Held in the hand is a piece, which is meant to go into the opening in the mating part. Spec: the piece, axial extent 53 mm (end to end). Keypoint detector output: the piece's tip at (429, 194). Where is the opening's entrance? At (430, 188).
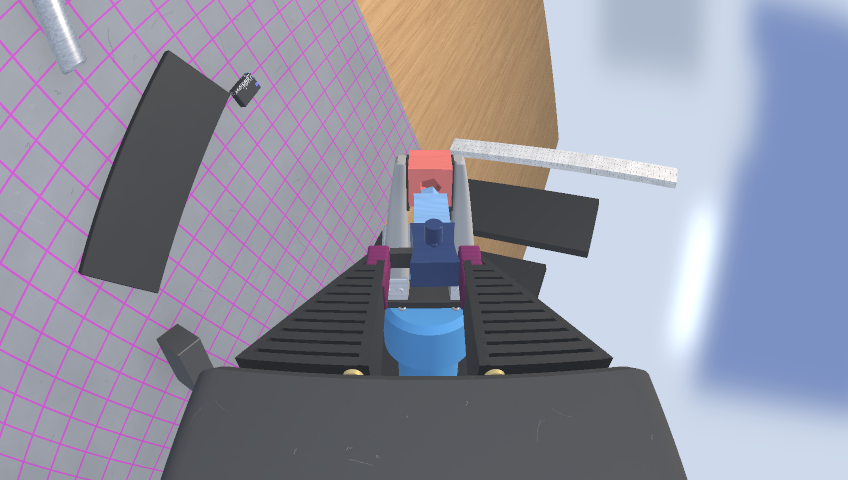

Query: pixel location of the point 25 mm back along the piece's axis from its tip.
(431, 227)
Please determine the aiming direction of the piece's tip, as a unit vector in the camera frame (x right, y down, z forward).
[-0.03, -0.64, 0.77]
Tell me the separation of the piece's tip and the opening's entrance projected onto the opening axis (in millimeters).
19 mm
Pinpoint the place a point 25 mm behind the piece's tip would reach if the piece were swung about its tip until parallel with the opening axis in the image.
(430, 224)
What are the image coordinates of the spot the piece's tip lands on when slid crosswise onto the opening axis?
(430, 207)
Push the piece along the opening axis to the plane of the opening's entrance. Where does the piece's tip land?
(429, 175)
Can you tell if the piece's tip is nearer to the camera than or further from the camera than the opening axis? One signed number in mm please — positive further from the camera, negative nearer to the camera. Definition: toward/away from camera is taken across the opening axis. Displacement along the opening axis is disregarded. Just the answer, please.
-7
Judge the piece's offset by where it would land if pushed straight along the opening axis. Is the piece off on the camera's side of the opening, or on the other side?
the camera's side
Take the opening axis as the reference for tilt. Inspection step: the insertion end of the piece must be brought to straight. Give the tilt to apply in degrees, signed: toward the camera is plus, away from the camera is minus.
-4°
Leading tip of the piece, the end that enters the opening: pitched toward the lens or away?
Toward the lens
